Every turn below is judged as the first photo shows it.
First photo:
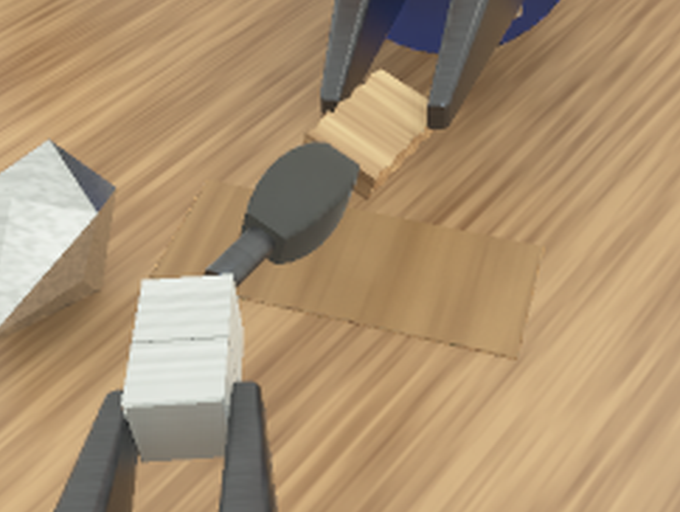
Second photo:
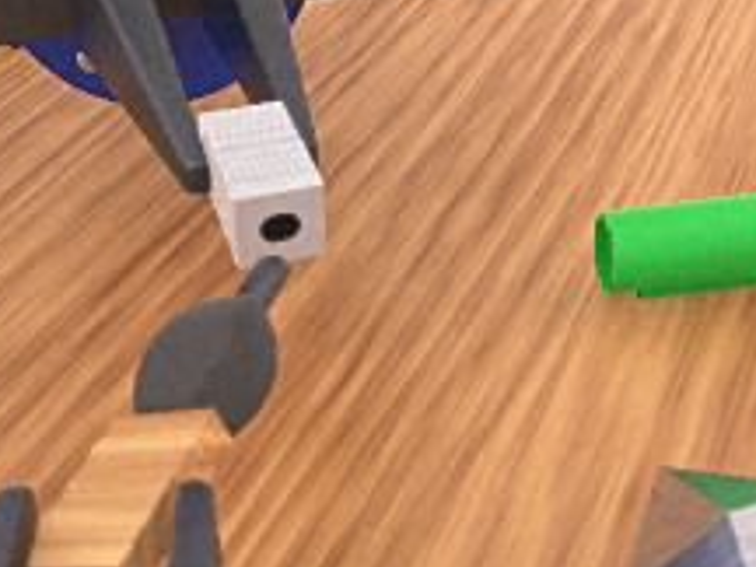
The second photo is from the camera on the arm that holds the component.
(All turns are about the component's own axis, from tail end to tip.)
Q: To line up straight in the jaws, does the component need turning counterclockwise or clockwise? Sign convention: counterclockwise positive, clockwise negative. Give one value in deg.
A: 21

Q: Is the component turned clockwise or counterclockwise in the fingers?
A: clockwise
